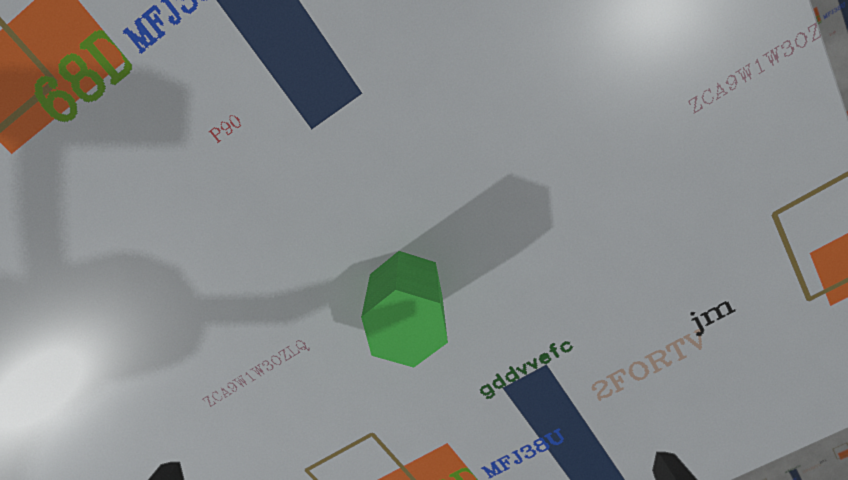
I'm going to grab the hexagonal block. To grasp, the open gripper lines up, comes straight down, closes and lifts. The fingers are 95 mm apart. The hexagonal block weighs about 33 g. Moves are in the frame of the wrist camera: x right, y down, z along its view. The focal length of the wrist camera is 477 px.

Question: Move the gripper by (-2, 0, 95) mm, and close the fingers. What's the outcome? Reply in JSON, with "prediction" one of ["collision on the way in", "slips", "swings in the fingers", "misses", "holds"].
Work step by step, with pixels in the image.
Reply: Open fingertips: (298, 356) and (536, 352)
Their height above the table: 46 mm
Way in: clear.
Between the pads: nothing. They close 5 mm short of it.
Answer: {"prediction": "misses"}
